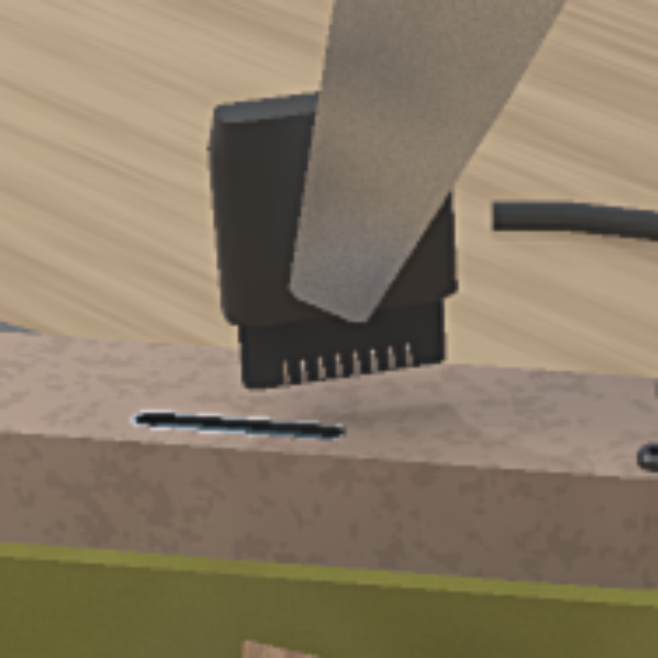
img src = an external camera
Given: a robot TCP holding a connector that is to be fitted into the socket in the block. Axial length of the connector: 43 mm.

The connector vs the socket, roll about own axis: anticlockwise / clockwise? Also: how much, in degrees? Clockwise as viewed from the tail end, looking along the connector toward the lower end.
Anticlockwise, 24°
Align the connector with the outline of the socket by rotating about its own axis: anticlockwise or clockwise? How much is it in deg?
Clockwise, 24°
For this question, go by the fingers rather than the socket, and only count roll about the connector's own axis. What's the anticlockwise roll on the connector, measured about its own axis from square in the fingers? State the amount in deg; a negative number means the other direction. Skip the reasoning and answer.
24
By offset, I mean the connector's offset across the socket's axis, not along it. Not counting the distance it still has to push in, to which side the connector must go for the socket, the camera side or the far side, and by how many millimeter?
To the camera side, 6.3 mm.
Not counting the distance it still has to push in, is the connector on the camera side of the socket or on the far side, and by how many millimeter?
On the far side, 6.3 mm.
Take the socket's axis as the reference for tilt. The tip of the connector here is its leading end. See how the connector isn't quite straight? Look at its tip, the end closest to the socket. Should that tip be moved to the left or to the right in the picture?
Left
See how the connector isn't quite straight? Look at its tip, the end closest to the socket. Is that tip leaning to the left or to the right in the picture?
Right
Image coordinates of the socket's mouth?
(238,425)
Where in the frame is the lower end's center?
(345,371)
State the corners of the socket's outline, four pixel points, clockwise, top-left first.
(140,411), (343,426), (337,440), (133,425)
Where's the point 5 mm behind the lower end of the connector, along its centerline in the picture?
(343,341)
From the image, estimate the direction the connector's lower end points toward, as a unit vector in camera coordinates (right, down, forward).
[0.02, 0.85, 0.53]
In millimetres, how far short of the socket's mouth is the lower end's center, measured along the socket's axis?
5.6 mm
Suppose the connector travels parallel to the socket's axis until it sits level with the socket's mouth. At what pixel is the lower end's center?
(345,405)
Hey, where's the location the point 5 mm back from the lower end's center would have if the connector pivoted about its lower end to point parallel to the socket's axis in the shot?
(344,341)
